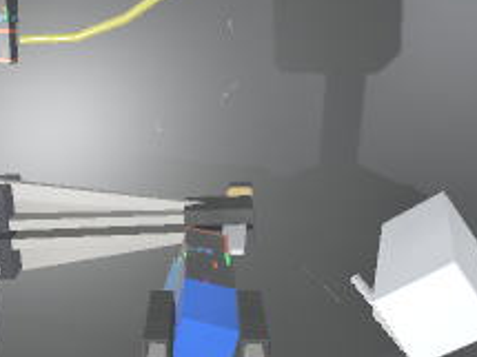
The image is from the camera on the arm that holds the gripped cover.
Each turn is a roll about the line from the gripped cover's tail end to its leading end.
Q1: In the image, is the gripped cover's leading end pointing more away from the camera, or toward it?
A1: Away
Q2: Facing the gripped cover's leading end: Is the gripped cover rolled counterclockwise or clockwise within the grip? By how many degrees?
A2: Counterclockwise, 14.5 degrees
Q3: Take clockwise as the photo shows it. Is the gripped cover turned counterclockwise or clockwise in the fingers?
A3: Clockwise
